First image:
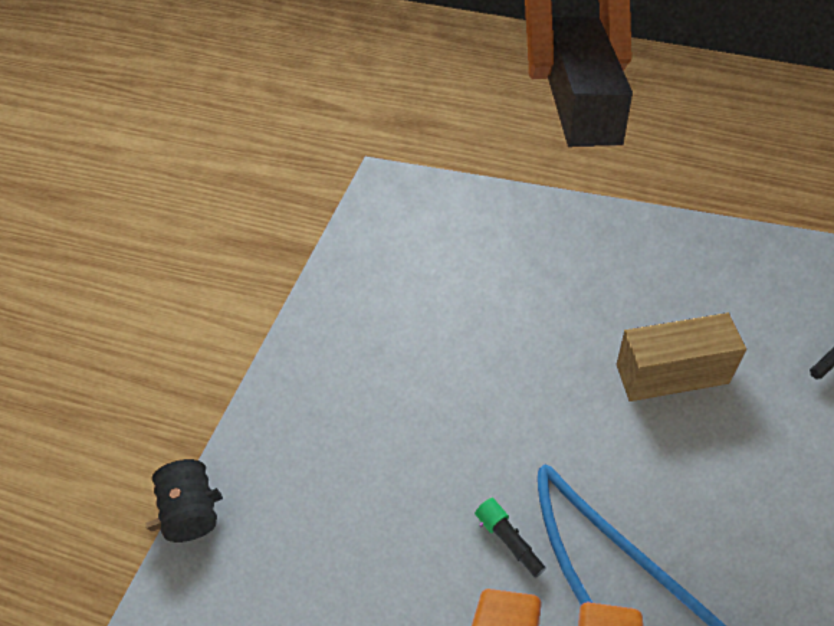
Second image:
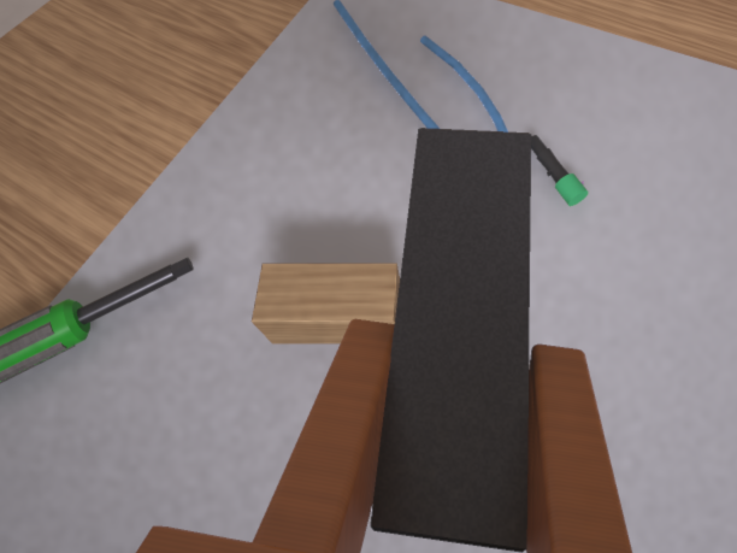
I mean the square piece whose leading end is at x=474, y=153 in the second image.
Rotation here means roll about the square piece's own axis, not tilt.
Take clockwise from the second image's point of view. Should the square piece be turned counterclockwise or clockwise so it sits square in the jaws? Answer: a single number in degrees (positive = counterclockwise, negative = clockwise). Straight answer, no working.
-2
